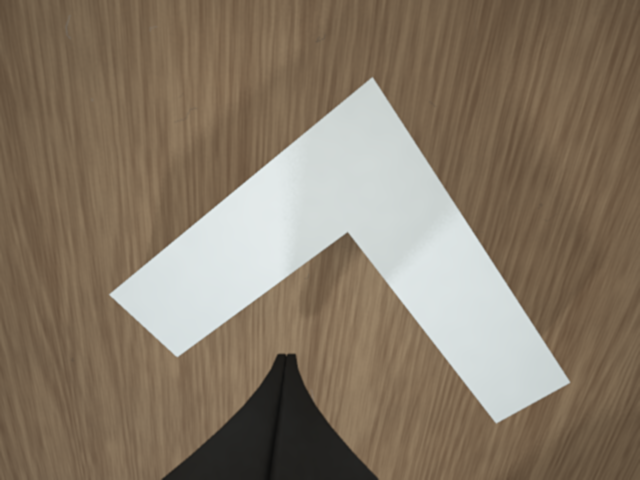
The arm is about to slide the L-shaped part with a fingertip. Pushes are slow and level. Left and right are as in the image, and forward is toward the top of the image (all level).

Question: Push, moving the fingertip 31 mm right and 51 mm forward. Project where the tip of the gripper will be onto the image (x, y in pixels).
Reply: [401, 196]

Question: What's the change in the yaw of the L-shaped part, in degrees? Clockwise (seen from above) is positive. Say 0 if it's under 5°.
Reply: 0

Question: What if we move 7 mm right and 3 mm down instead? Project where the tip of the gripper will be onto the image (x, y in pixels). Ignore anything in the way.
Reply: [311, 355]

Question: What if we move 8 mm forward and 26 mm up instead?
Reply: [275, 408]

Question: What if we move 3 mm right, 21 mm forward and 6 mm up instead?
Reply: [295, 312]

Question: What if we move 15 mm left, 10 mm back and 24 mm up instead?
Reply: [216, 461]

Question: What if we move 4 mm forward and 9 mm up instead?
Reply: [283, 370]

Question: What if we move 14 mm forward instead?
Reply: [285, 322]
